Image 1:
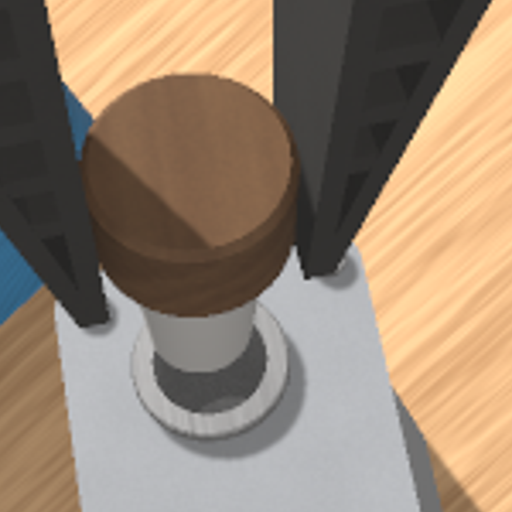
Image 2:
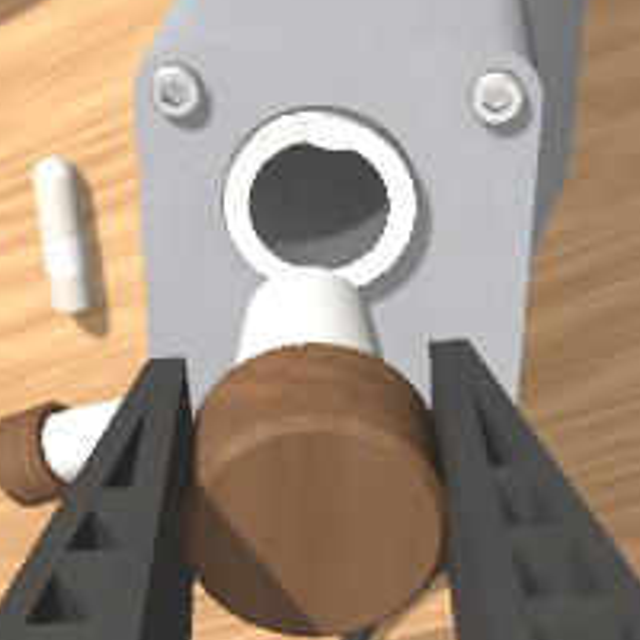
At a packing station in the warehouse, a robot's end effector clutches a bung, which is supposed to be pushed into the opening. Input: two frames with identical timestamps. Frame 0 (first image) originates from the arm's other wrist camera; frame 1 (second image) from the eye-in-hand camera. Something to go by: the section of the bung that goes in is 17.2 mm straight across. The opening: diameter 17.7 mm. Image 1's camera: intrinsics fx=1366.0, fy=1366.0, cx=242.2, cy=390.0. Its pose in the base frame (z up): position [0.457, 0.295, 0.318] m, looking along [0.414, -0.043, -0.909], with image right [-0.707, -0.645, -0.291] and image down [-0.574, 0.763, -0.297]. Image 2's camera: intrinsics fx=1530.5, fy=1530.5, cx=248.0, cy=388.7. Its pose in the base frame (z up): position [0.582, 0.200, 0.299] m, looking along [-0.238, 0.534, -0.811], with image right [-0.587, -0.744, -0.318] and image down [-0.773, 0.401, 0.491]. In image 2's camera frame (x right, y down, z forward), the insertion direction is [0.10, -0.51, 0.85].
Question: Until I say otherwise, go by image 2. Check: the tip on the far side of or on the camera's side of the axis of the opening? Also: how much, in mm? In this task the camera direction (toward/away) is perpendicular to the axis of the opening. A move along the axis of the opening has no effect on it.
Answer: 4.0 mm to the far side
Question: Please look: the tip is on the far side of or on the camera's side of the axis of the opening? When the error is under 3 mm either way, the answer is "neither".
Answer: Far side
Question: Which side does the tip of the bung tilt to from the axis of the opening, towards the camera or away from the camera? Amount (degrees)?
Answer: 2° away
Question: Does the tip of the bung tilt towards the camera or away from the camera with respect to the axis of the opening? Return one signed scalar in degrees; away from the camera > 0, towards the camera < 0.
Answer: 2
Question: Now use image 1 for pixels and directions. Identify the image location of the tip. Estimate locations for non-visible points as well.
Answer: [200, 325]
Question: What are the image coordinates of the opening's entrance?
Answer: [209, 359]
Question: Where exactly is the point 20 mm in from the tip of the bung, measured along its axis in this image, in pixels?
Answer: [195, 255]
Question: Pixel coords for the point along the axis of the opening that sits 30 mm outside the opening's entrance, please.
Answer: [186, 276]
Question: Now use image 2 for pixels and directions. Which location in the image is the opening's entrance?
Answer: [318, 207]
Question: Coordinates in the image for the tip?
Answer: [308, 323]
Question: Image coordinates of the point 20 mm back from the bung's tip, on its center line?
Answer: [311, 413]
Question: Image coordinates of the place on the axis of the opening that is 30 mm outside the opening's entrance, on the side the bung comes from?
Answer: [300, 322]
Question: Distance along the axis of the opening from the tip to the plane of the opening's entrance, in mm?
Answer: 22.8 mm
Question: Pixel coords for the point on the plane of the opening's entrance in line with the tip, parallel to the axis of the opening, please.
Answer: [321, 237]
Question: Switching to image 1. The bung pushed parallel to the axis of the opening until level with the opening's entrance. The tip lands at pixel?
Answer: [216, 383]
